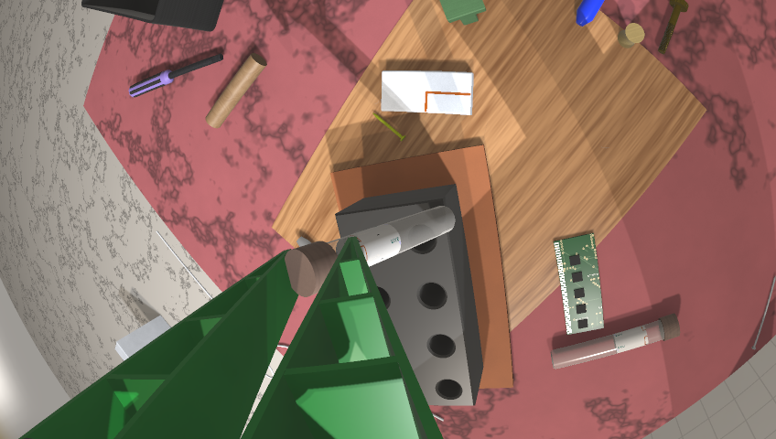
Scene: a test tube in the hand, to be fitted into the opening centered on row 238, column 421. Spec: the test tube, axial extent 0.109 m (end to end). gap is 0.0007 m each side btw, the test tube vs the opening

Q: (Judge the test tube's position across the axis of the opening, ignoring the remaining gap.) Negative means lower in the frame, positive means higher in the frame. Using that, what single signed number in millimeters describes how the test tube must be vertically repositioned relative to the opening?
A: -15.3 mm
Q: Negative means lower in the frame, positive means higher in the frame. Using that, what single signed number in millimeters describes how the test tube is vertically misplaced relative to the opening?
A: +15.3 mm
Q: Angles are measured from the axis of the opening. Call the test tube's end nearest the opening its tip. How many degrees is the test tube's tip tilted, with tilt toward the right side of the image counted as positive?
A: 20°
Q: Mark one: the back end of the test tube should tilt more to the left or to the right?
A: right
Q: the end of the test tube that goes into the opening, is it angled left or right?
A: right
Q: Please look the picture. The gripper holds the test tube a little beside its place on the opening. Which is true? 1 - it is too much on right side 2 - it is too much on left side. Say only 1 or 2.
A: 1
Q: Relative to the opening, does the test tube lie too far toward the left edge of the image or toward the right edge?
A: It lies too far toward the right edge.
